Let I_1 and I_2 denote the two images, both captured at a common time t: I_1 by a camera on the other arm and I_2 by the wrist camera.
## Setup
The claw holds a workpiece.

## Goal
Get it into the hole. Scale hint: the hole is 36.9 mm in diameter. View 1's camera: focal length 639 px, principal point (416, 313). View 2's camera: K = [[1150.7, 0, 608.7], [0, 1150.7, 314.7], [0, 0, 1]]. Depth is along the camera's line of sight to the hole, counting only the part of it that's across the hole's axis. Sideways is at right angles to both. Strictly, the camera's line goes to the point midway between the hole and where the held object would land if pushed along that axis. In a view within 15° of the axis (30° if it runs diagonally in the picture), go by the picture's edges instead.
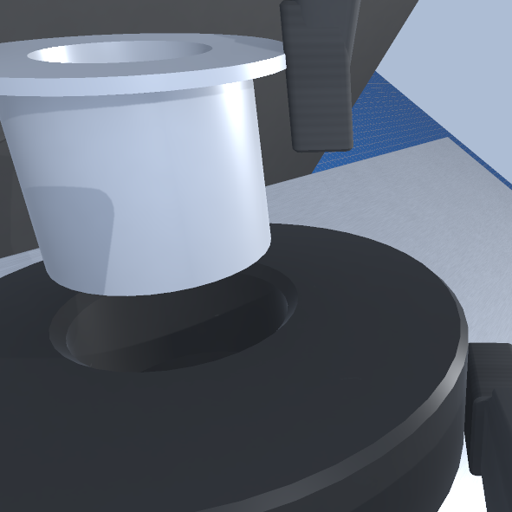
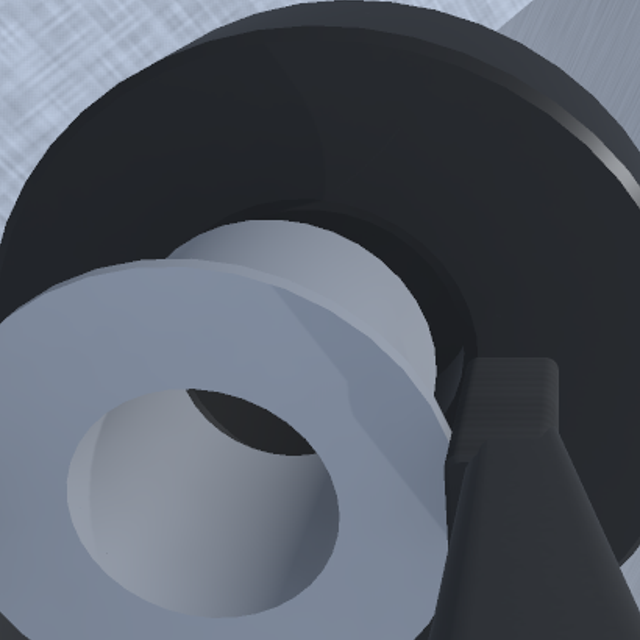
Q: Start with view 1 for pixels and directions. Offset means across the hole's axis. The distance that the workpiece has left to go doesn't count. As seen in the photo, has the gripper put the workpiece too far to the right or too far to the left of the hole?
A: It has put it too far to the left.
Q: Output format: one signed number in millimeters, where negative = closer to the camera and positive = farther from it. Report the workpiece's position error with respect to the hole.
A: 3.4
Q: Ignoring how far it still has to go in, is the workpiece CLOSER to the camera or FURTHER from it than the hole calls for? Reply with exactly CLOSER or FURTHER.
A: FURTHER
